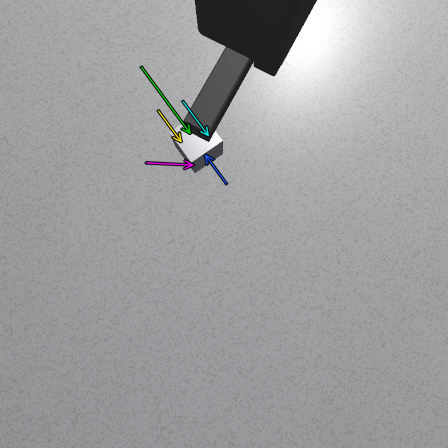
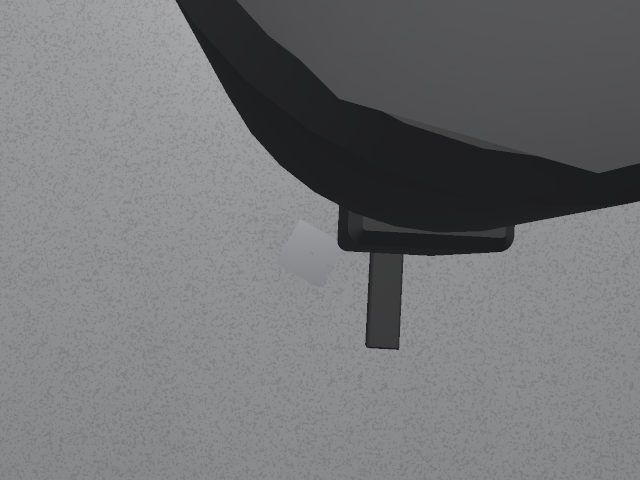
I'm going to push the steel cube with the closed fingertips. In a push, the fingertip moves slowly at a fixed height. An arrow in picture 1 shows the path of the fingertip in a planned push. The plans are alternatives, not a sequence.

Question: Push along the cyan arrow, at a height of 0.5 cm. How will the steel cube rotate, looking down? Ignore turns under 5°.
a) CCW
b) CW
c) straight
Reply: b

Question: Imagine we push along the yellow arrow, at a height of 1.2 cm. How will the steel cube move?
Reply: It slides, and turns counterclockwise by about 25° (seen from above).
